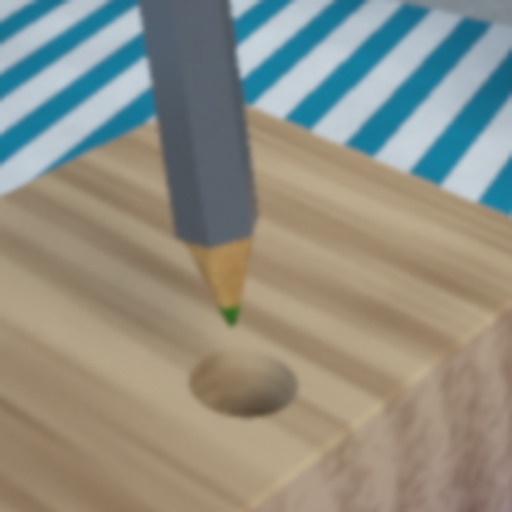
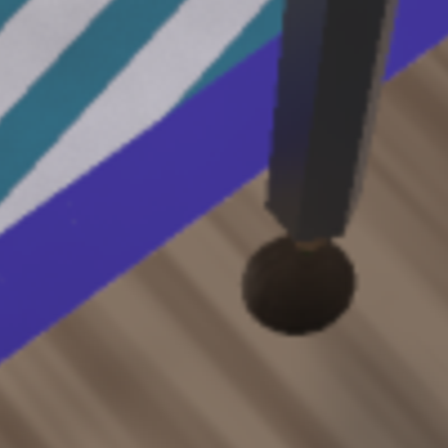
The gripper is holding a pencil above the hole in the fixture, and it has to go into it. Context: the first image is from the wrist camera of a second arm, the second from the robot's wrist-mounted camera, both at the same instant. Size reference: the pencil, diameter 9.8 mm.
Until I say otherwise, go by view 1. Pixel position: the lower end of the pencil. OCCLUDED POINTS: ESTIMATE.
(231, 324)
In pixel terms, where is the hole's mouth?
(243, 383)
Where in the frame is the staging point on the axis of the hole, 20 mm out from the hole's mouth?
(252, 237)
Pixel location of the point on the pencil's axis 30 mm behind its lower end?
(196, 81)
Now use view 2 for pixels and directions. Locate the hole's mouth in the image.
(298, 283)
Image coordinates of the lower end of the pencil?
(306, 249)
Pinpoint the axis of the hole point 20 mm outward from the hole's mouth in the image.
(278, 194)
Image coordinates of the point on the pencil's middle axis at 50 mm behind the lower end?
(338, 24)
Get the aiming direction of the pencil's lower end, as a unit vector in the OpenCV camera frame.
[-0.14, 0.32, 0.94]
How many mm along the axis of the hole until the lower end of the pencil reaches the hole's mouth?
8.3 mm
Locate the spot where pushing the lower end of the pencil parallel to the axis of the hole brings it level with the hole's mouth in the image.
(313, 284)
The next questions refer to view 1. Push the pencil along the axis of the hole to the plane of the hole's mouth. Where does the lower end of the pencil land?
(228, 383)
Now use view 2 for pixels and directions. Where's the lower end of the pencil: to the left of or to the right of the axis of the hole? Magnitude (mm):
Right, 1.6 mm
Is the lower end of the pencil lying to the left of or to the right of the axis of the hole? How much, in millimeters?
Right, 1.6 mm
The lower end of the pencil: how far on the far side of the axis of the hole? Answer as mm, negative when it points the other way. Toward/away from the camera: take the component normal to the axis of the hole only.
-0.5
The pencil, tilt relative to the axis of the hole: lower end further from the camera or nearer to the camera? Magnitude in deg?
Further, 7 deg
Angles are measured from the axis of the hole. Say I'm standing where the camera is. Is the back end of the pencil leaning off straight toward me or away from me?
Toward
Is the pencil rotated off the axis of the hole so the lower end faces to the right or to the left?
Left
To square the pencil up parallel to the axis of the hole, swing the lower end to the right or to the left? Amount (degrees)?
Right, 8 deg
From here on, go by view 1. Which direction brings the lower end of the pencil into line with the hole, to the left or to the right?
Right
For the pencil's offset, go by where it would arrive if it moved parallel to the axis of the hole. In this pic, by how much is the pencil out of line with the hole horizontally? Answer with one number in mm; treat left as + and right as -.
+1.7 mm
